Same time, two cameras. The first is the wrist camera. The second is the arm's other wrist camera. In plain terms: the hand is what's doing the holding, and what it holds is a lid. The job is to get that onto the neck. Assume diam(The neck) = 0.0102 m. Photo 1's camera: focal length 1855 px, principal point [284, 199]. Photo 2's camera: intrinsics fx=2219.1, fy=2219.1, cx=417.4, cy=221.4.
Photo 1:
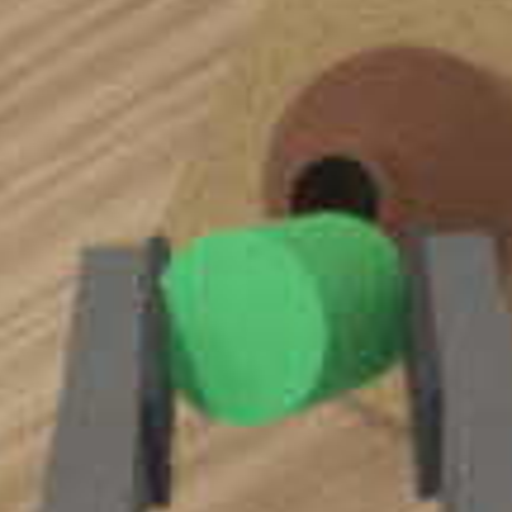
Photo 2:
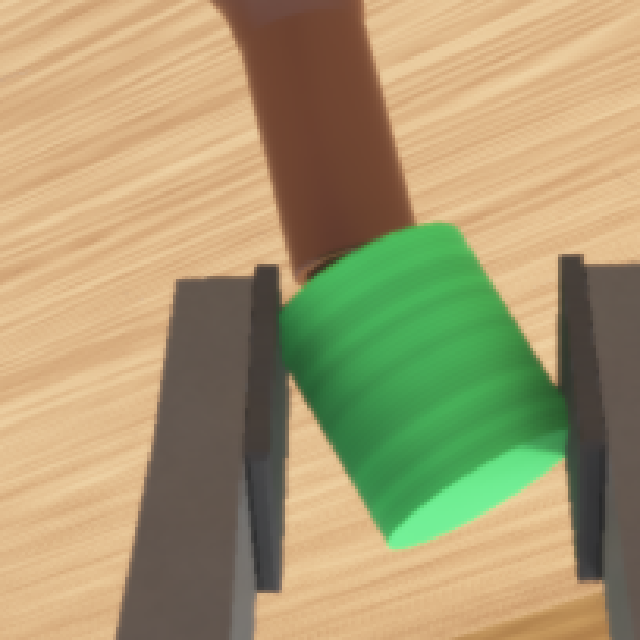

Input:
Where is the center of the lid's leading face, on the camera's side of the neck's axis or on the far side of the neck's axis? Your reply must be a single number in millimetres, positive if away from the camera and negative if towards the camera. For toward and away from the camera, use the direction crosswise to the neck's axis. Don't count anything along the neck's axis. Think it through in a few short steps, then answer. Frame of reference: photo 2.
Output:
Leading end at [363, 282], neck at [358, 266]
Gap along the axis ≈ 4.0 mm
Pushed straight on, it lands at [351, 231]
Its miss has a component of 35.6 px towards the camera
Scale that way ≈ 4.06 px/mm
Offset = 35.6 / 4.06 = 8.8 mm
Answer: -8.8
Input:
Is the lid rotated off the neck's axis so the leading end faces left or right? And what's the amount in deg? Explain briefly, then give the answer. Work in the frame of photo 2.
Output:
Leading end at [363, 282]
10 mm back along its center line: [433, 399]
If it were straight, that would be at [395, 415]
The difference has a component of 39.8 px right
At about 14.21 px/mm, that's 39.8 / 14.21 = 2.8 mm
Its tail end leans asin(2.8 / 10) = 16° that way, so its leading end points left
Answer: Left, 16°
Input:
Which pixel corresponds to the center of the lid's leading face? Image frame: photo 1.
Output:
[333, 302]
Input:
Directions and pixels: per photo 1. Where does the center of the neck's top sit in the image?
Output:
[335, 201]
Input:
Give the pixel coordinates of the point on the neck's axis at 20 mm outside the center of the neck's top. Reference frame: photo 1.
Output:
[291, 211]
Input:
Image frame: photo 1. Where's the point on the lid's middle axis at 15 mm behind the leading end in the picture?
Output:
[251, 324]
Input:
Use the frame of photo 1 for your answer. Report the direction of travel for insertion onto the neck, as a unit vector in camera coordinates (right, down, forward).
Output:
[0.20, -0.04, 0.98]
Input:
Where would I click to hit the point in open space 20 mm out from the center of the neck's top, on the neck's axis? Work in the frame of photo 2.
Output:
[420, 520]
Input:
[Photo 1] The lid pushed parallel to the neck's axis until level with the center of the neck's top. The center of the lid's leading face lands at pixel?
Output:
[341, 298]
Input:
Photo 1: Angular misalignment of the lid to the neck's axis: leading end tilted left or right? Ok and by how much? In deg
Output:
Right, 16°
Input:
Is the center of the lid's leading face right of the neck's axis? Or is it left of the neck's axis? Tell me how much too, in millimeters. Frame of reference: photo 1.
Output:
Right, 0.5 mm
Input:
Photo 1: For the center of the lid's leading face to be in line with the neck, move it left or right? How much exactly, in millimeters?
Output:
Left, 0.5 mm
